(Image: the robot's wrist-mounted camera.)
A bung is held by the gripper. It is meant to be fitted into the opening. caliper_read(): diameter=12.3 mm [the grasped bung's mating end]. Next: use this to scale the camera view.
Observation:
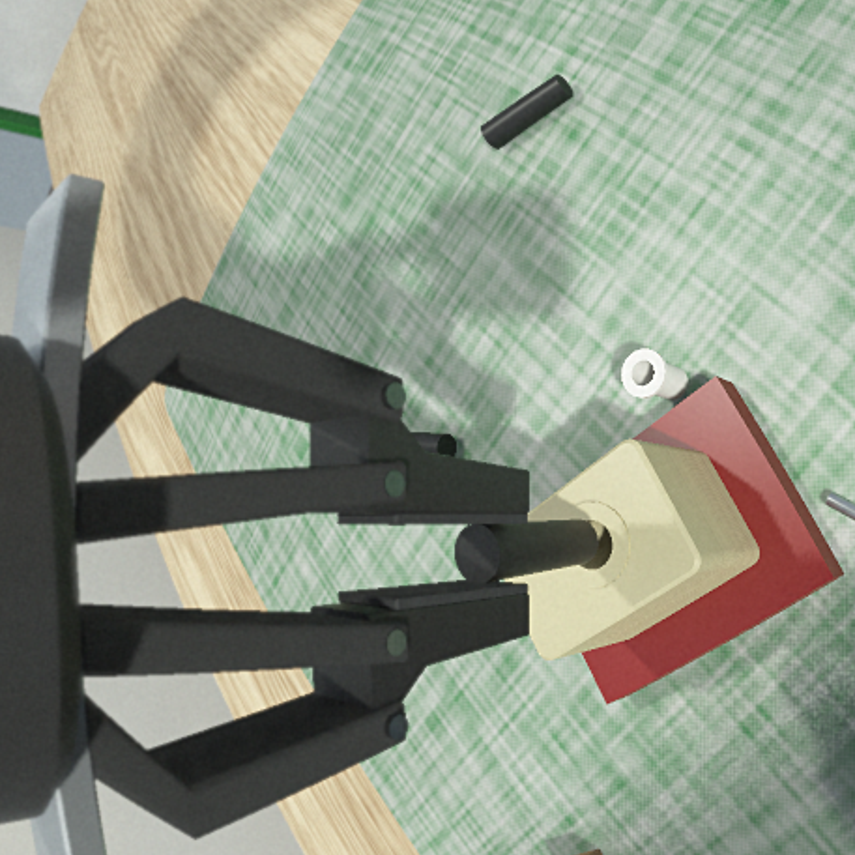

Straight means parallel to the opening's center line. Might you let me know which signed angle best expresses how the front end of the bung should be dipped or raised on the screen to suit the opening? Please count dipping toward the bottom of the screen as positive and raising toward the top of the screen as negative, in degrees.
+2°
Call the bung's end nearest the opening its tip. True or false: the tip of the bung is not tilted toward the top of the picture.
False
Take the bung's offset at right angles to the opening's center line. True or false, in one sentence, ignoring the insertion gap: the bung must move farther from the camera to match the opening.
True, it must move farther from the camera.
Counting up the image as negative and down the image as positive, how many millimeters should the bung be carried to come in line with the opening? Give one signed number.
+1.0 mm
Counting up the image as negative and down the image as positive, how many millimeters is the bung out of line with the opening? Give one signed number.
-1.0 mm
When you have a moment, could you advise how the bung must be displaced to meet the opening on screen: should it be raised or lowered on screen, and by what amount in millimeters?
Lowered, 1.0 mm
